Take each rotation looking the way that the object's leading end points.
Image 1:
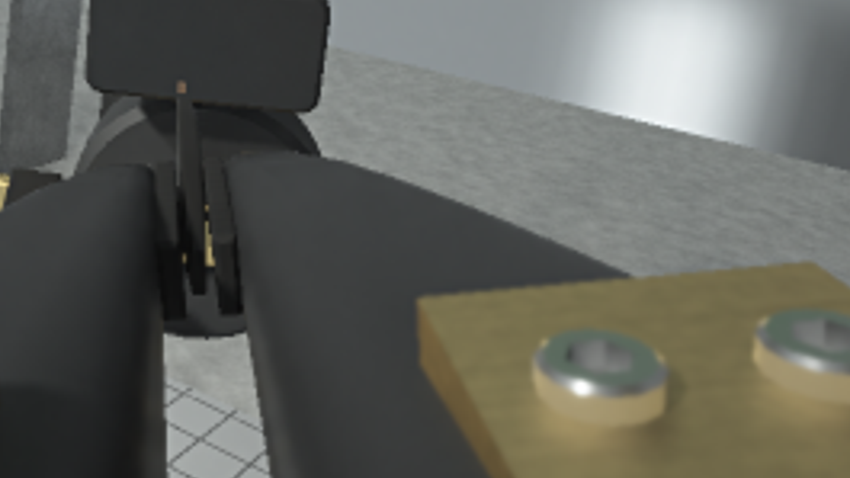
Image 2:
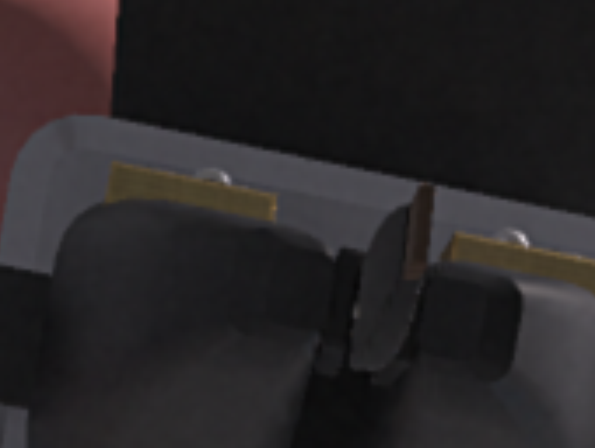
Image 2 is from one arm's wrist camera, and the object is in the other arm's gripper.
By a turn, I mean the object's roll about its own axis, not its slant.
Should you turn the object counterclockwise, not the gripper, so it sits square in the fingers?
yes
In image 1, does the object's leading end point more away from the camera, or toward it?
away
